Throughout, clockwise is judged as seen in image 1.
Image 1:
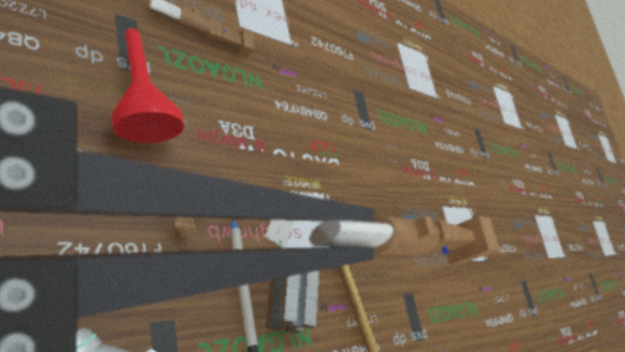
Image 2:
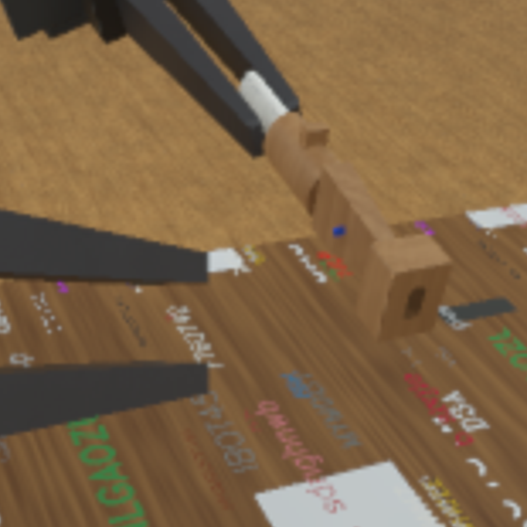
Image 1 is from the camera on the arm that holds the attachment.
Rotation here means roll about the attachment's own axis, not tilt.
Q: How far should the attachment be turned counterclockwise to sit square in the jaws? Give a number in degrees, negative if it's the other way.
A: -20

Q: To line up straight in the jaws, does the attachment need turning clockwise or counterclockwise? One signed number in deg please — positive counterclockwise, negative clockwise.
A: -20

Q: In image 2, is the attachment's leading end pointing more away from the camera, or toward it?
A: Toward
